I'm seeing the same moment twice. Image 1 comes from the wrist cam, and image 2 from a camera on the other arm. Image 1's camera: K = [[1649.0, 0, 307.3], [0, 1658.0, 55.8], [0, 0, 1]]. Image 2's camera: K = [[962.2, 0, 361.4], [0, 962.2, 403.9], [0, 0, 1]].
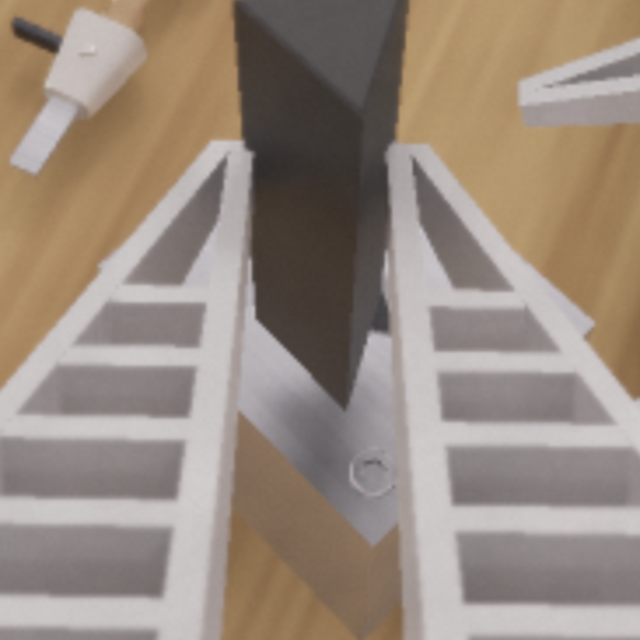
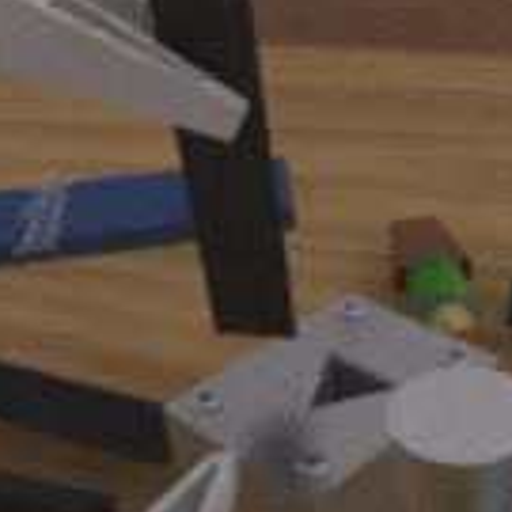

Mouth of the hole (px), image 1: (342, 281)
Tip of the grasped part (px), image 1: (327, 341)
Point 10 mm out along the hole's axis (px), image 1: (344, 246)
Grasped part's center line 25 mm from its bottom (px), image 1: (330, 243)
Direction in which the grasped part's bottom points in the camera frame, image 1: [0.00, 0.52, 0.86]
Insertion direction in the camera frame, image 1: [0.00, 0.52, 0.86]
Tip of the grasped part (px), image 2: (264, 323)
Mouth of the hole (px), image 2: (343, 381)
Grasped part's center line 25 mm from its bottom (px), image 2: (241, 182)
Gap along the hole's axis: 12 mm
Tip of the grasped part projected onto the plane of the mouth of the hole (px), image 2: (273, 380)
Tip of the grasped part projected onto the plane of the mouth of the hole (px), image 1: (326, 379)

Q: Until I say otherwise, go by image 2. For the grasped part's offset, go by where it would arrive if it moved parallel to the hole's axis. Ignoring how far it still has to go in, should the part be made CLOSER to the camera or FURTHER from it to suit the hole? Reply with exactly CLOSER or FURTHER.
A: CLOSER

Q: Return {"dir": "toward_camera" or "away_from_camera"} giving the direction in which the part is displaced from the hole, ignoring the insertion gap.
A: {"dir": "away_from_camera"}

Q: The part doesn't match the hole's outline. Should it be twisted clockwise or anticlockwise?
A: anticlockwise

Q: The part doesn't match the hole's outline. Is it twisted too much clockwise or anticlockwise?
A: clockwise

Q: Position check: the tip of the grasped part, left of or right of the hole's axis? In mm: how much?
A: 12 mm left

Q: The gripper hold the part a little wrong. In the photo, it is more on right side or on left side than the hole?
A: Left side

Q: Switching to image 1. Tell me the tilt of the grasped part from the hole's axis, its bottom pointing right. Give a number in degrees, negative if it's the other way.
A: 0

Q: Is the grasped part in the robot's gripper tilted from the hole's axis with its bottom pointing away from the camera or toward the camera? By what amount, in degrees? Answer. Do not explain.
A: 0°
